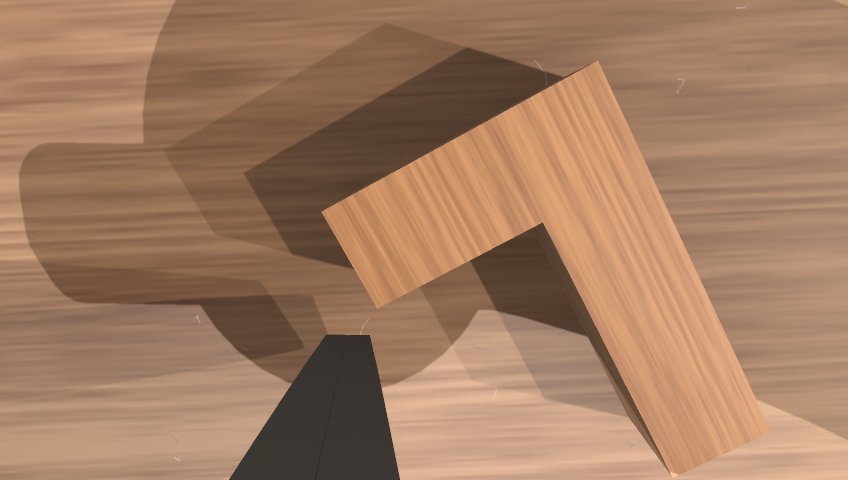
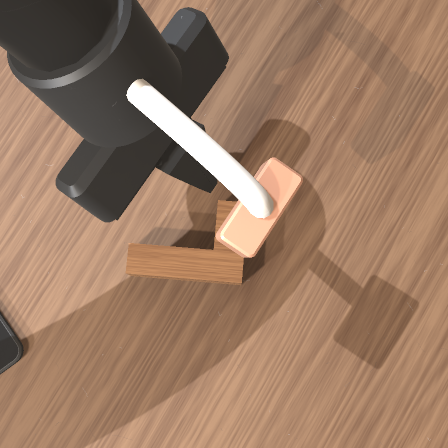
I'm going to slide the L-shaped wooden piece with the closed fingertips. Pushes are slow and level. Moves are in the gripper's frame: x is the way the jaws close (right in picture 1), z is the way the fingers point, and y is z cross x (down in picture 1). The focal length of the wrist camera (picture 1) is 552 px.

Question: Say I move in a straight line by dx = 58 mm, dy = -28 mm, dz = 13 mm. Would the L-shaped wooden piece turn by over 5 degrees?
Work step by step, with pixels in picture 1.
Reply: The push goes from (351, 357) to (613, 228).
In picture 1, it goes mostly right.
The center of mass is at (560, 250).
The push's line passes through the center of mass.
Pushing right, through the center of mass, slides it with almost no turn.
Answer: No
